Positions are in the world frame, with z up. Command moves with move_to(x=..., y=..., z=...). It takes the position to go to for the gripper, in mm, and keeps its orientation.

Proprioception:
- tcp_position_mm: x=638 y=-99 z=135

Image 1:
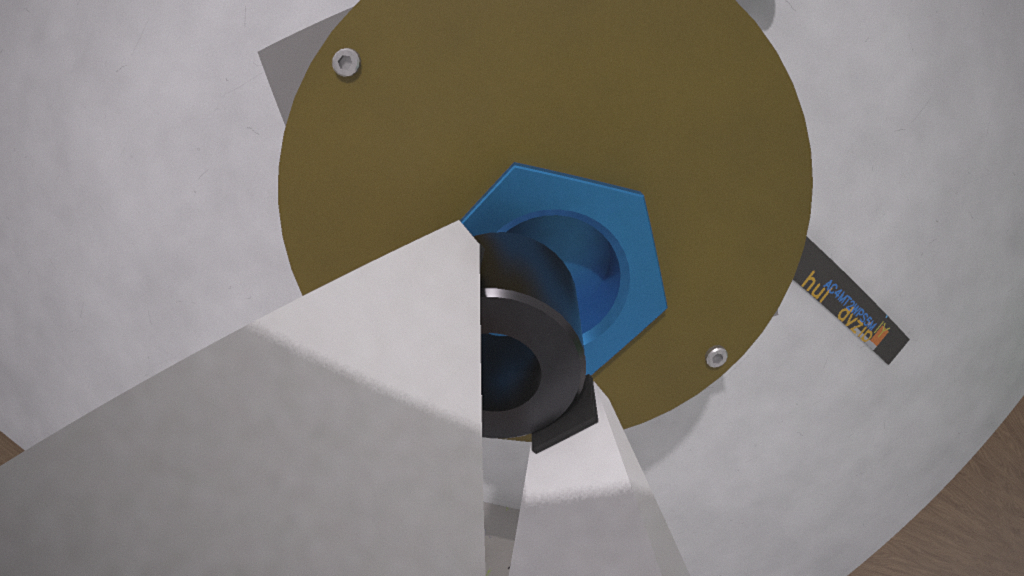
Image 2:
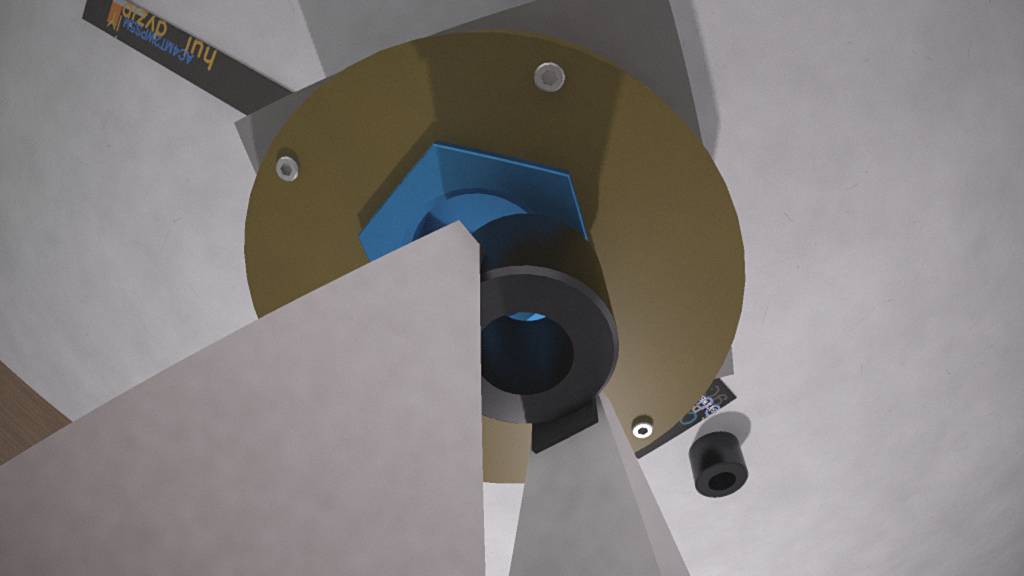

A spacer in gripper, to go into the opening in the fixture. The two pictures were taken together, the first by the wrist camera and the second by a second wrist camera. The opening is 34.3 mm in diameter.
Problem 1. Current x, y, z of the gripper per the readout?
x=638 y=-99 z=135
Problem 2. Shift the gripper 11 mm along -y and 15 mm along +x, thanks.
move_to(x=653, y=-110, z=135)
